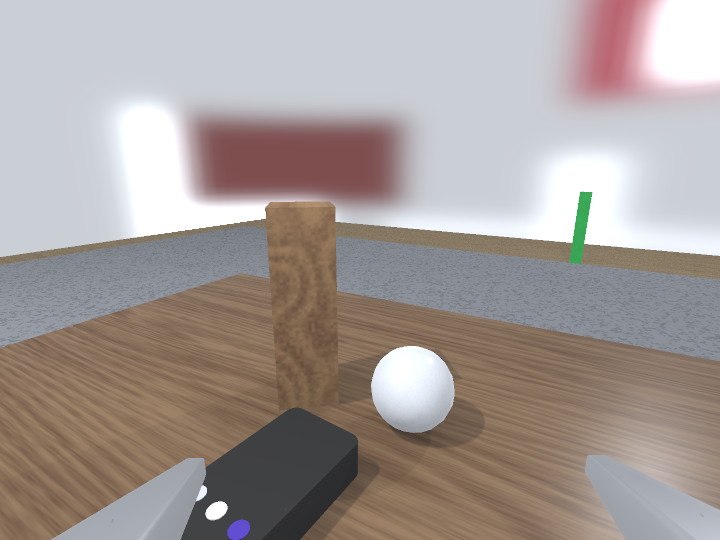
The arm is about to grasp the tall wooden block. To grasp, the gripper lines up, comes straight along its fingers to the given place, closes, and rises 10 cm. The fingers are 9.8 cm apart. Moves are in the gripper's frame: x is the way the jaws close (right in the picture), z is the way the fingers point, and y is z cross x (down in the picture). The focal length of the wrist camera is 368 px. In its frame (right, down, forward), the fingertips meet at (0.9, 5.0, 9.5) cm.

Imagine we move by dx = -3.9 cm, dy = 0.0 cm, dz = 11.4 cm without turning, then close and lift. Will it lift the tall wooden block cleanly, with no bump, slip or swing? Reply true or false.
true
